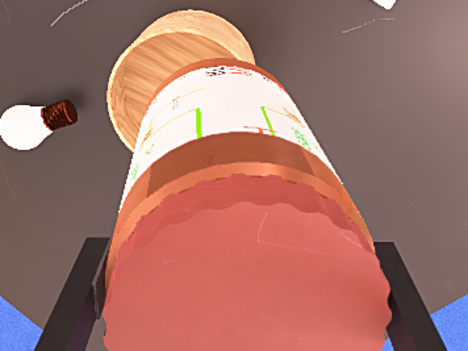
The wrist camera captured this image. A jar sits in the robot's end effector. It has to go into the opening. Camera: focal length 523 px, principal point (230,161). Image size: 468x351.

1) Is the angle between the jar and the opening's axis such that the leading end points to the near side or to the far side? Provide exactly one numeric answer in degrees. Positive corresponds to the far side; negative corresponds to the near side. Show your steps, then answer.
Leading end at (220,133)
50 mm back along its center line: (228,191)
If it were straight, that would be at (212,193)
The difference has a component of 5.3 px to the near side
At about 2.88 px/mm, that's 5.3 / 2.88 = 1.8 mm
Its back end leans asin(1.8 / 50) = 2° that way, so its leading end points to the far side
Answer: 2

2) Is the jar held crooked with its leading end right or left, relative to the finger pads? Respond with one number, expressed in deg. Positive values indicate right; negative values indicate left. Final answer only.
-4

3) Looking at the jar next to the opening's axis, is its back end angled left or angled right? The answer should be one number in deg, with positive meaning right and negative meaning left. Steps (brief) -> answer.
Leading end at (220,133)
50 mm back along its center line: (228,191)
If it were straight, that would be at (212,193)
The difference has a component of 15.8 px right
At about 3.24 px/mm, that's 15.8 / 3.24 = 4.9 mm
Its back end leans asin(4.9 / 50) = 6° that way, so its leading end points left
Answer: 6

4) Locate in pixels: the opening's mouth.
(182,104)

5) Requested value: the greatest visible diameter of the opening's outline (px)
144

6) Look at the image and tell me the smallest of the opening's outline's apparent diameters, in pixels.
135

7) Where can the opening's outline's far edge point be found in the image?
(167,167)

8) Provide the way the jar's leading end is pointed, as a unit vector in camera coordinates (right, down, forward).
[-0.07, -0.40, 0.91]

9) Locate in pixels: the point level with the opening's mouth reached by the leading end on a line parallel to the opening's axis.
(223,109)
